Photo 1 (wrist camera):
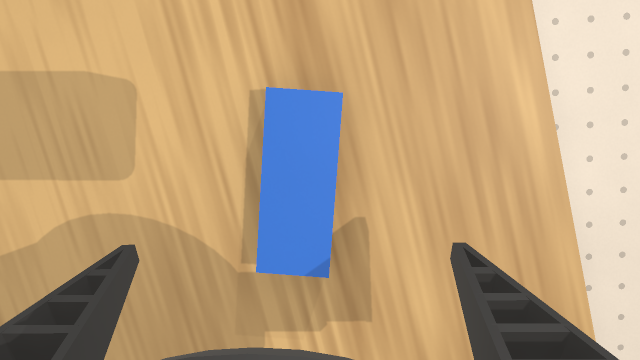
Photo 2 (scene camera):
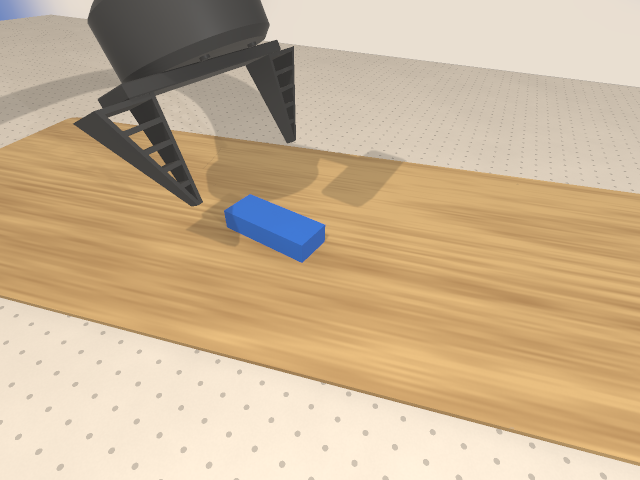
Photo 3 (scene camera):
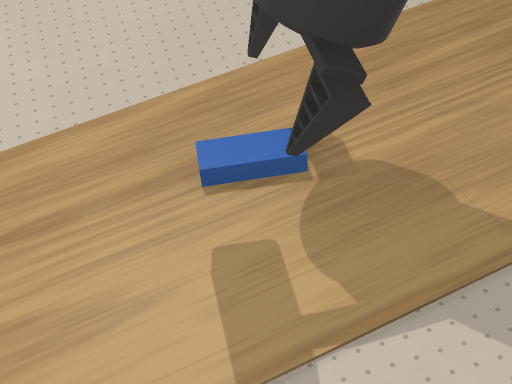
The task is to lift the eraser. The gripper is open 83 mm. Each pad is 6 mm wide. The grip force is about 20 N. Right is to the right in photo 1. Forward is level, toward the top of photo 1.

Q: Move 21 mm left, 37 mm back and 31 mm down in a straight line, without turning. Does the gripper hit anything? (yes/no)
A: no
